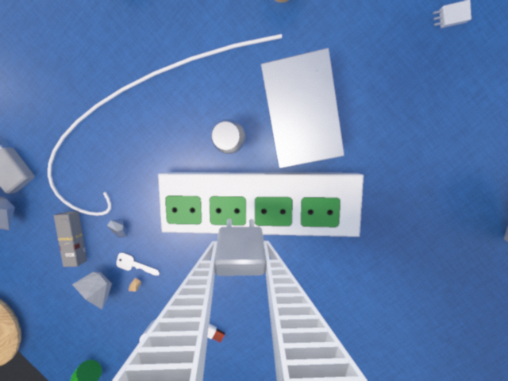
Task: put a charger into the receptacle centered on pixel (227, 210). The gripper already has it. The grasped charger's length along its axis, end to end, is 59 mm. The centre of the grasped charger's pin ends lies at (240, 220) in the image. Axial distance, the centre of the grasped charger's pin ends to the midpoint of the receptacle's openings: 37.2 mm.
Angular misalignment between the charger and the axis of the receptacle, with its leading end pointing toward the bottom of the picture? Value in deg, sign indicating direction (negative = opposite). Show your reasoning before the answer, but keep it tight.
Leading end at (240, 220)
50 mm back along its center line: (240, 260)
If it were straight, that would be at (230, 240)
The difference has a component of 20.9 px toward the bottom of the picture
At about 1.39 px/mm, that's 20.9 / 1.39 = 15.0 mm
Its tail end leans asin(15.0 / 50) = 17° that way, so its leading end points toward the top of the picture
So: -17
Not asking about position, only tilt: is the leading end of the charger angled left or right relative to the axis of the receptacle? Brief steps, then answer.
Leading end at (240, 220)
50 mm back along its center line: (240, 260)
If it were straight, that would be at (230, 240)
The difference has a component of 8.9 px right
At about 1.45 px/mm, that's 8.9 / 1.45 = 6.1 mm
Its tail end leans asin(6.1 / 50) = 7° that way, so its leading end points left
So: Left
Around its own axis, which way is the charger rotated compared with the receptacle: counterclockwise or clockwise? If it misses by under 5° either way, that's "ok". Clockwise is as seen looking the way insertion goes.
ok
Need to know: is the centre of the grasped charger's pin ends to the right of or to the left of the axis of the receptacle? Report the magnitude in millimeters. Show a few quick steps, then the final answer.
Leading end at (240, 220), receptacle at (227, 210)
Gap along the axis ≈ 37.2 mm
Pushed straight in, it lands at (245, 210)
Its miss has a component of 17.7 px right
Scale that way ≈ 0.97 px/mm
Offset = 17.7 / 0.97 = 18.2 mm
So: Right, 18.2 mm
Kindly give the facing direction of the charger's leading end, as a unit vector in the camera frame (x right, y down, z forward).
[-0.05, -0.45, 0.89]
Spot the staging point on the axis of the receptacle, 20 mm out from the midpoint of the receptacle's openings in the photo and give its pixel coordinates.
(223, 215)
